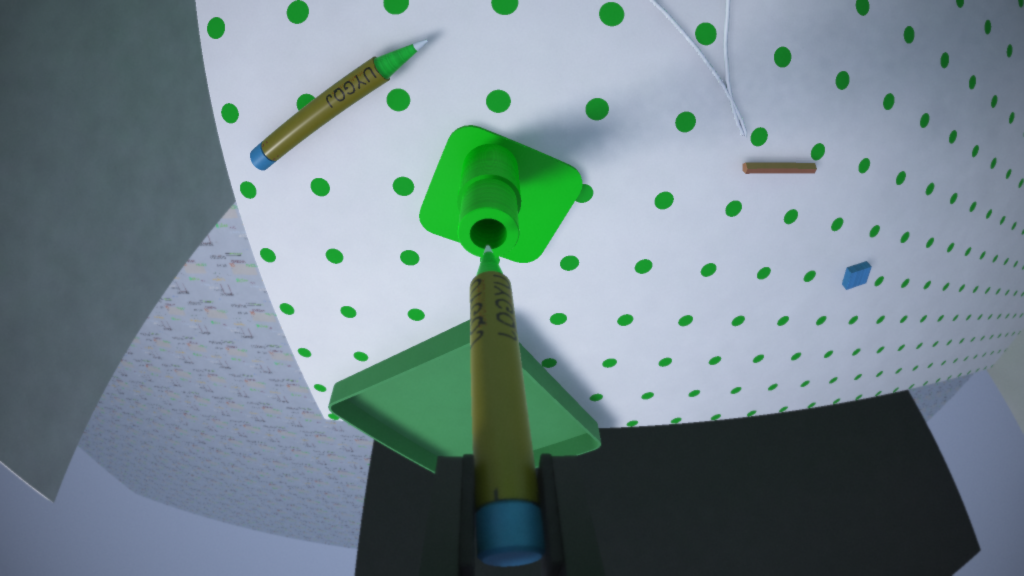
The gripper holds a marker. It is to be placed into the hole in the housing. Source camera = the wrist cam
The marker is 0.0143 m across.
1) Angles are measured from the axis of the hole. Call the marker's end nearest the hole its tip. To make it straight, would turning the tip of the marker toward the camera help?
Yes
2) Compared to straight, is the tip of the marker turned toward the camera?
No
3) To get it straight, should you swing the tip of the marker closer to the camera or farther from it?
closer
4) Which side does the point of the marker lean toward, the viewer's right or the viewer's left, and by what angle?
The viewer's left, 3°
